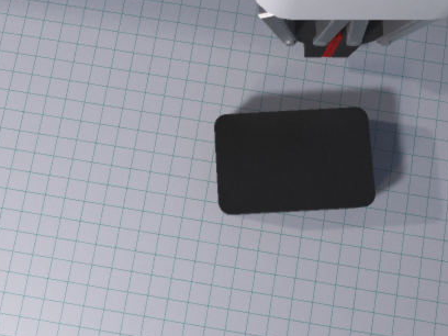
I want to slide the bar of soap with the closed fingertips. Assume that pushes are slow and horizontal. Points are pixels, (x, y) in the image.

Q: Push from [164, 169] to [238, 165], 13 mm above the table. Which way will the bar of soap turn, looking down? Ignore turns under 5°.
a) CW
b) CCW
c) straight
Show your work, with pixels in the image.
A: In the image, it goes mostly right.
The center of mass is at [291, 162].
The push's line passes through the center of mass.
Pushing right, through the center of mass, slides it with almost no turn.
Answer: c
